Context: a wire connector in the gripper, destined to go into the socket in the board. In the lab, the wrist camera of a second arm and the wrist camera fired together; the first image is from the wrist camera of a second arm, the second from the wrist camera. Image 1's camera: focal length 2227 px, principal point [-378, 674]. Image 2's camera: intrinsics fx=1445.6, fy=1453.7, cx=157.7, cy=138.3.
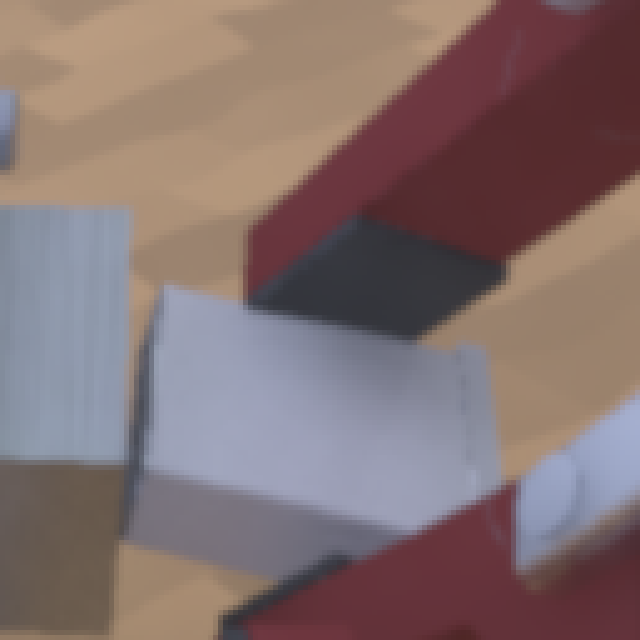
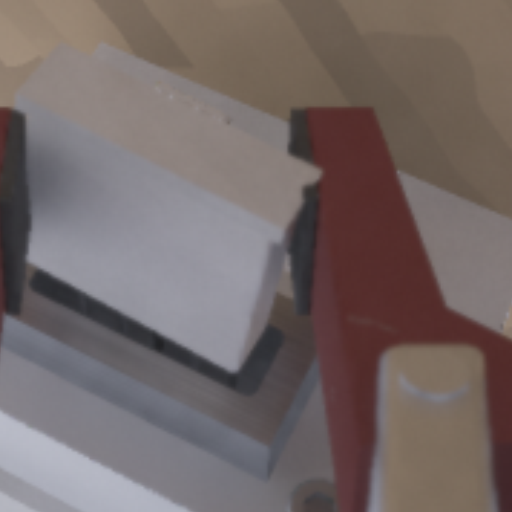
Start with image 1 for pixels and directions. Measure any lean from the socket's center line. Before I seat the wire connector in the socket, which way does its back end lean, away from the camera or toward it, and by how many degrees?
Away from the camera, by 4 degrees.

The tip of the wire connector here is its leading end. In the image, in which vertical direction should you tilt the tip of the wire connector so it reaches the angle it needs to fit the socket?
Down

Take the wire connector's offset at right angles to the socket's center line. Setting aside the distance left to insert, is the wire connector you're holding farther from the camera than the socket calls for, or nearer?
Farther

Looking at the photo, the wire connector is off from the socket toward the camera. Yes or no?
No

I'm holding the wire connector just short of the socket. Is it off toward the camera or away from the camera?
It's off away from the camera.
